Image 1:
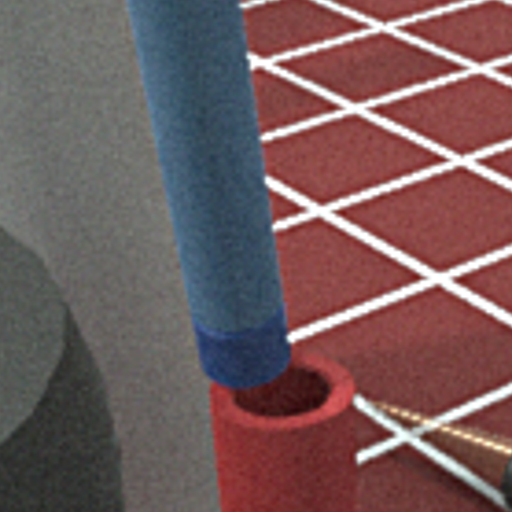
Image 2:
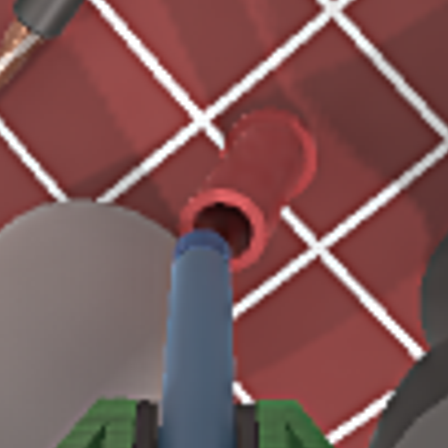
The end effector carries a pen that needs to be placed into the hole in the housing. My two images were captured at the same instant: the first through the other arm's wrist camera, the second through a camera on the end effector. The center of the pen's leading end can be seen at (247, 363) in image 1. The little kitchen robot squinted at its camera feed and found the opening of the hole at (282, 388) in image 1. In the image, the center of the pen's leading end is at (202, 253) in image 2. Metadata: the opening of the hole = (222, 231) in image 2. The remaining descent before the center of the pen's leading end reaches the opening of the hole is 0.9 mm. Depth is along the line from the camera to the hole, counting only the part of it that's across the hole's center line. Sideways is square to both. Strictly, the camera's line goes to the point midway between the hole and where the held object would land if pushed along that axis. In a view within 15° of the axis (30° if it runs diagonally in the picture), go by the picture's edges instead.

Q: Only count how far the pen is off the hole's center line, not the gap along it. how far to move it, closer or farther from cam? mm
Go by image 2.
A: closer, 5 mm

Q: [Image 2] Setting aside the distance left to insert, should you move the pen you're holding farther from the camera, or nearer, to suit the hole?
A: Nearer

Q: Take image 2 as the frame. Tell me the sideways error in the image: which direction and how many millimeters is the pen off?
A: Left, 1 mm

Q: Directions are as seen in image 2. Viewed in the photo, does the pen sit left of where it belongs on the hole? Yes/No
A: Yes
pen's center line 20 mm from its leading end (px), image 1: (219, 204)
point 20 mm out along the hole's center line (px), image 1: (269, 205)
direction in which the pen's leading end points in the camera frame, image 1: [0.06, 0.65, 0.76]
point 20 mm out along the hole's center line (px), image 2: (194, 274)
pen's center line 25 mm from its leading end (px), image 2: (200, 316)
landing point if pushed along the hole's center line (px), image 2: (203, 251)
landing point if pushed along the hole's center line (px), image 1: (247, 371)
